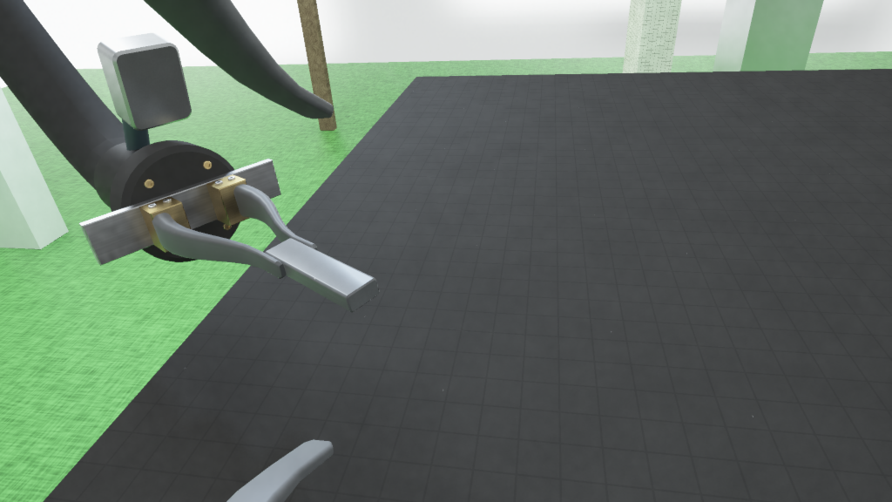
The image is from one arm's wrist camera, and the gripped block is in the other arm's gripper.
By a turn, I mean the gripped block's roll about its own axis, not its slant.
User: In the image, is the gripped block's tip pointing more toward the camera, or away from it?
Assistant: toward
